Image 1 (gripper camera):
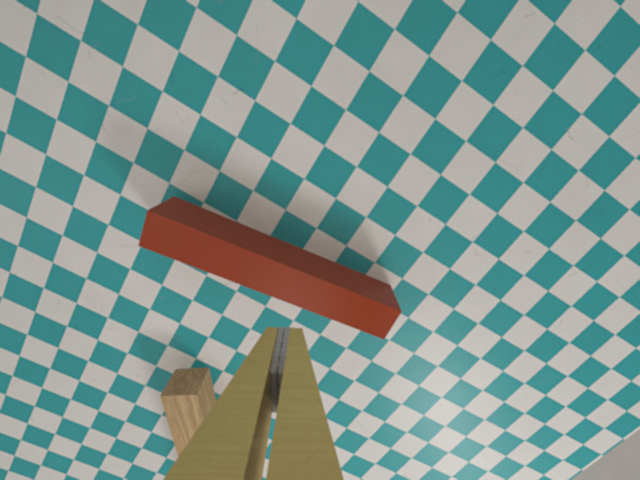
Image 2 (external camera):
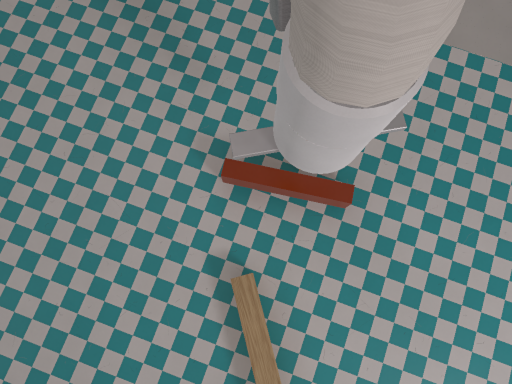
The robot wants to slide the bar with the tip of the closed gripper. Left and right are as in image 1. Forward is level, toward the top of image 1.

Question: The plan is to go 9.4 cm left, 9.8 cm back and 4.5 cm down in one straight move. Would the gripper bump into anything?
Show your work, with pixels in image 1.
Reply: Path of the gripper's tip: [285, 344] to [137, 431]
Height above the table: 7.8 cm to 3.3 cm
Nothing is in the way.
Answer: No
